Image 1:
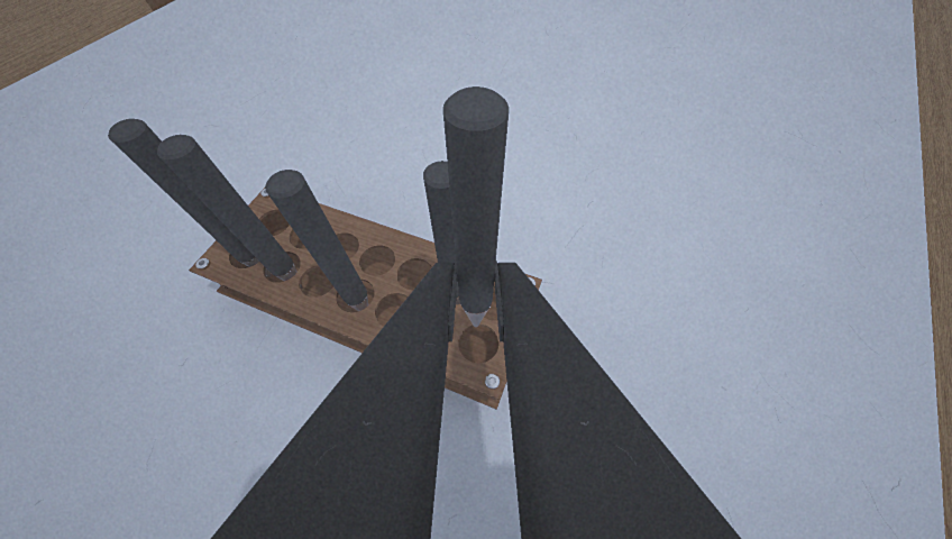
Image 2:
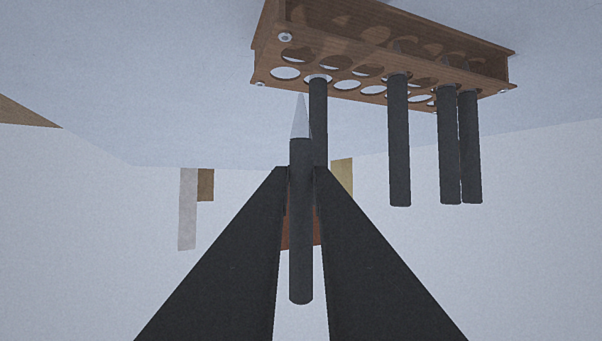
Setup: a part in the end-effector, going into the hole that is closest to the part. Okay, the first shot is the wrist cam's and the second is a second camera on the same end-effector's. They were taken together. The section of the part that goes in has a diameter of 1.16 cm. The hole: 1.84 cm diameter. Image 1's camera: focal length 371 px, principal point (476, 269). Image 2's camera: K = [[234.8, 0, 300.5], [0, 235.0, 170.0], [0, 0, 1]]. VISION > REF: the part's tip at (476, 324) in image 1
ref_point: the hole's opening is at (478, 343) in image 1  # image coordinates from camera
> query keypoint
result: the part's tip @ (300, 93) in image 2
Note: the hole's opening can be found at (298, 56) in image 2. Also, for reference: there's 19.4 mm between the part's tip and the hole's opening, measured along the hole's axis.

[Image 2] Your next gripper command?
It's lined up and straight, so push it straight in.
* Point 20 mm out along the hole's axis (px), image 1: (478, 326)
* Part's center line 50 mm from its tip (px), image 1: (475, 260)
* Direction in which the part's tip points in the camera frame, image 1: [0.00, 0.51, 0.86]
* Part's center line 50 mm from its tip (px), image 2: (301, 192)
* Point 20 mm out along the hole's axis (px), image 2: (298, 94)
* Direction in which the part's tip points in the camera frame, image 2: [0.00, -1.00, 0.06]
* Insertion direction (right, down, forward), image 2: [0.00, -1.00, 0.07]
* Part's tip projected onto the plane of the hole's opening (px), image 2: (300, 57)
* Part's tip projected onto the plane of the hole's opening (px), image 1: (476, 340)
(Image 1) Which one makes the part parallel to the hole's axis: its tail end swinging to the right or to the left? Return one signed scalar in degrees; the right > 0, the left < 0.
0
